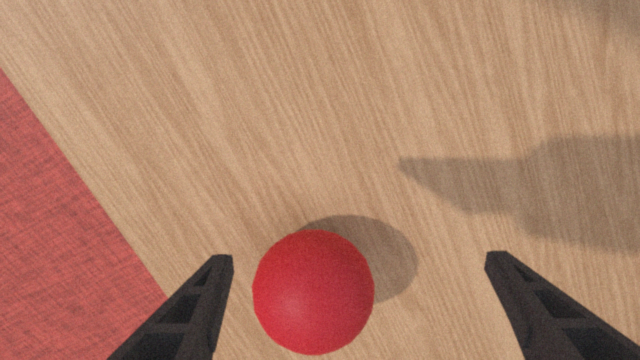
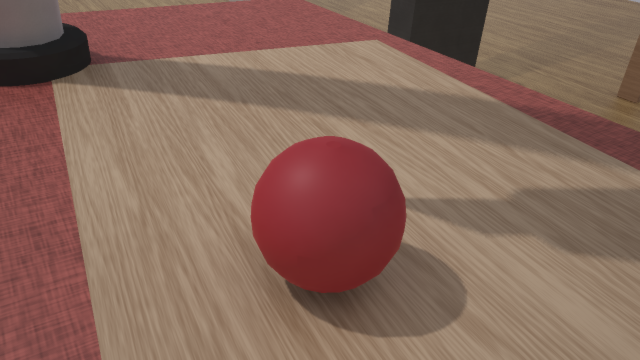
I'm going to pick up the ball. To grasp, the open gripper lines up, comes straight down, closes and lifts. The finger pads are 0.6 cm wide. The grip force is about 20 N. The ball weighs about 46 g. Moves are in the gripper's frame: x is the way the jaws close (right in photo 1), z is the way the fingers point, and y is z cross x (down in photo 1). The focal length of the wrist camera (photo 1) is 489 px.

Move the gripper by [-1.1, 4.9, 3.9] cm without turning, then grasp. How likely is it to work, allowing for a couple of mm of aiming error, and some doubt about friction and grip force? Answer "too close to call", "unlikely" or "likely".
unlikely
